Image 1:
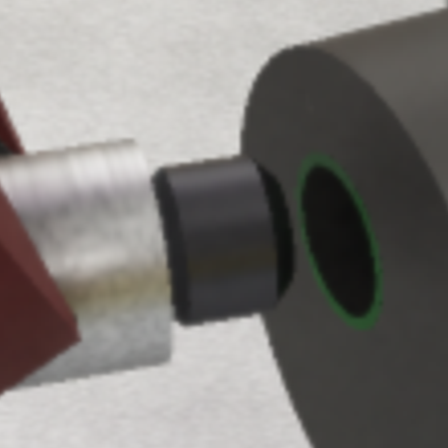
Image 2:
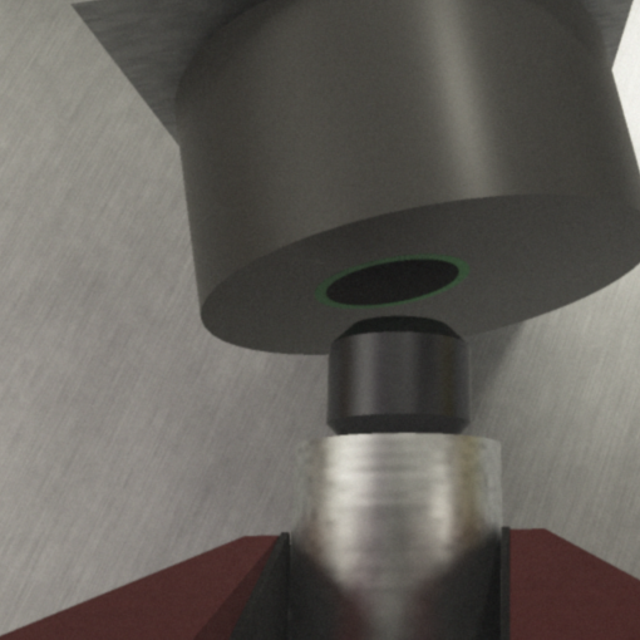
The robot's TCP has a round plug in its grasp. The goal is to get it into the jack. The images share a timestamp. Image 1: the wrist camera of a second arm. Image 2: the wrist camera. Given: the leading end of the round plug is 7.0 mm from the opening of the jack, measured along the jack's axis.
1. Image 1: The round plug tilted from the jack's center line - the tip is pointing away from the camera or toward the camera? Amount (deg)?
Toward, 7.7 degrees
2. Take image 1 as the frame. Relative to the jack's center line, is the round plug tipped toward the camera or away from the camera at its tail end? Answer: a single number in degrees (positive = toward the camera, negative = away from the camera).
-7.7
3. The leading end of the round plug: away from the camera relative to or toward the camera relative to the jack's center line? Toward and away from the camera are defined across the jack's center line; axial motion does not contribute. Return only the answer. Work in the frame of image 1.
Toward
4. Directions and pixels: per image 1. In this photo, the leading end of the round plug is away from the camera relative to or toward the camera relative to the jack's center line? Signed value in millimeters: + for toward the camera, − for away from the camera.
2.7
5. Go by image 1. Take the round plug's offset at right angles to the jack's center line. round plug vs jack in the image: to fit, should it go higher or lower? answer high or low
low
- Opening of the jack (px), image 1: [338, 241]
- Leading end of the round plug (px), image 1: [279, 230]
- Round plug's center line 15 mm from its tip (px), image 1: [138, 252]
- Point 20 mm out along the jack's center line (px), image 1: [166, 294]
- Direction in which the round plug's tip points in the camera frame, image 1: [0.95, -0.16, 0.27]
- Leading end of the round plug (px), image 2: [400, 328]
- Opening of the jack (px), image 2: [393, 283]
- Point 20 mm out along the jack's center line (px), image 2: [422, 438]
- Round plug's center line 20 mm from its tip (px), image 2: [398, 498]
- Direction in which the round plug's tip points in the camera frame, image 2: [-0.02, -0.96, 0.26]
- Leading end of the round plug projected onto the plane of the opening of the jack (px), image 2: [390, 273]
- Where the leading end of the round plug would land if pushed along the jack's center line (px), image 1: [339, 212]
